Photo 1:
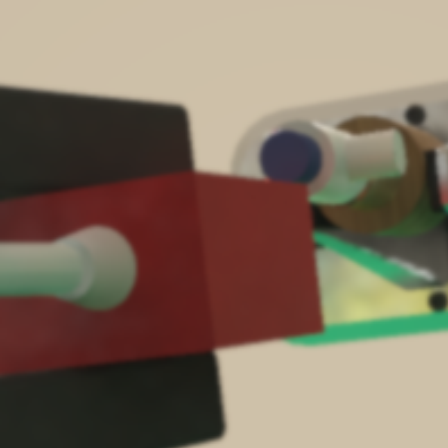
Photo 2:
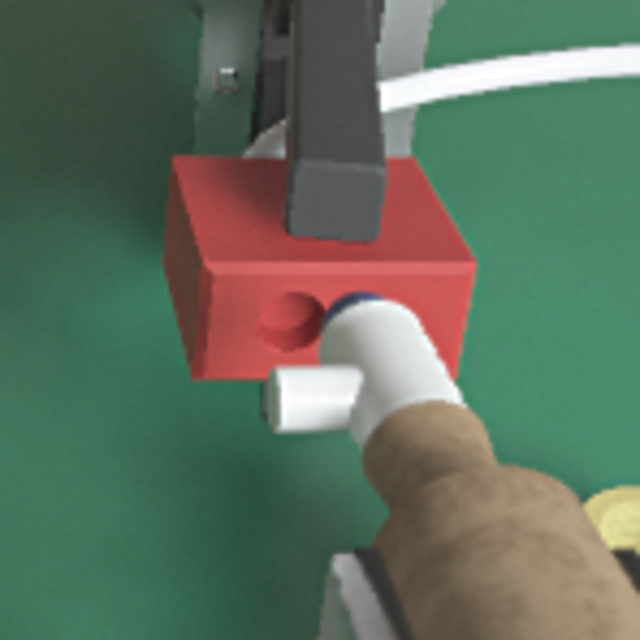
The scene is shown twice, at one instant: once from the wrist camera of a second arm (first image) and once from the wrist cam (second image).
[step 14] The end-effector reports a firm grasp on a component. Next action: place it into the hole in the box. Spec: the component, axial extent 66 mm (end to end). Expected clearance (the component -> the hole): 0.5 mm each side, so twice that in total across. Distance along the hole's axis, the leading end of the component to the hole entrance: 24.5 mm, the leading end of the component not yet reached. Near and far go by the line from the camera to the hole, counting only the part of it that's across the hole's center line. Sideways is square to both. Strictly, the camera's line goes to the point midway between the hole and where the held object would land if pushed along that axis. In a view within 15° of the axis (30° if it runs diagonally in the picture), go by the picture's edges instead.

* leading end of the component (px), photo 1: [284, 157]
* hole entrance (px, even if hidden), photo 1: [229, 265]
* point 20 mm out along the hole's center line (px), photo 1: [290, 264]
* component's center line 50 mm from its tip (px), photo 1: [381, 177]
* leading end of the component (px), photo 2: [356, 319]
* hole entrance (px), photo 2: [291, 322]
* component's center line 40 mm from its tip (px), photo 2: [475, 551]
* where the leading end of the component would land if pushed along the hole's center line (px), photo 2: [311, 217]
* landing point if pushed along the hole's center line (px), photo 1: [209, 144]
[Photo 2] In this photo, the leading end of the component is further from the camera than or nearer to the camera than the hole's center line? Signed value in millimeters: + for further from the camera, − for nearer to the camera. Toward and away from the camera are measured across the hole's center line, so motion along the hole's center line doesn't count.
-12.9
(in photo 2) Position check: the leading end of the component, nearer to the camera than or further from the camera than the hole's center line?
nearer
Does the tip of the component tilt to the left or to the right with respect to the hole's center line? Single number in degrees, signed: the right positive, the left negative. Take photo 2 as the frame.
-2
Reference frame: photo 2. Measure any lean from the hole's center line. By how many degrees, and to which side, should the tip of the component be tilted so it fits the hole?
2° to the right
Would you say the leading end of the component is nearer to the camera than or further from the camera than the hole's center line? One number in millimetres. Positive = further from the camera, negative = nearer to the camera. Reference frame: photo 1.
3.7
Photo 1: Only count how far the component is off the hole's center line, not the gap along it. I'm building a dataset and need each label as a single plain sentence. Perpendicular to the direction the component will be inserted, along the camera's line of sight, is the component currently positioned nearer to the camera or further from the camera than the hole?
It is positioned further from the camera.
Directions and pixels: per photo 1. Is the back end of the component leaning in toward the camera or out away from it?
away
